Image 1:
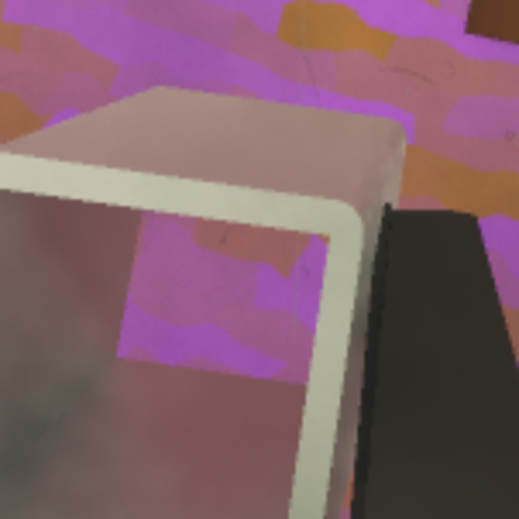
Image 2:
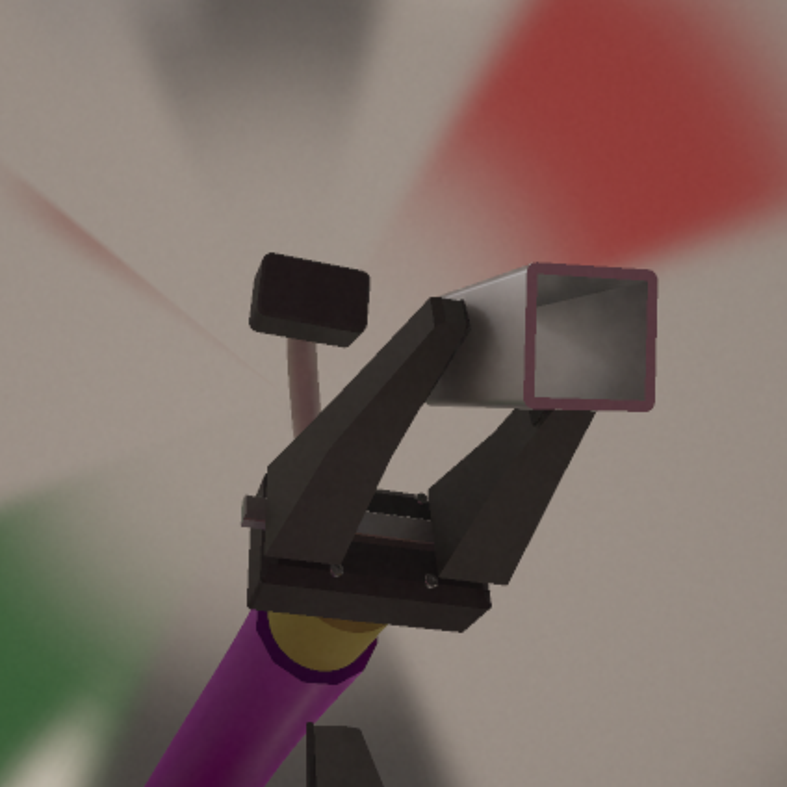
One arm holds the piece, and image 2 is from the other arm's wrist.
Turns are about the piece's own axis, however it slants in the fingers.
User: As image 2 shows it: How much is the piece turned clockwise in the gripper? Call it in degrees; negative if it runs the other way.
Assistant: -8
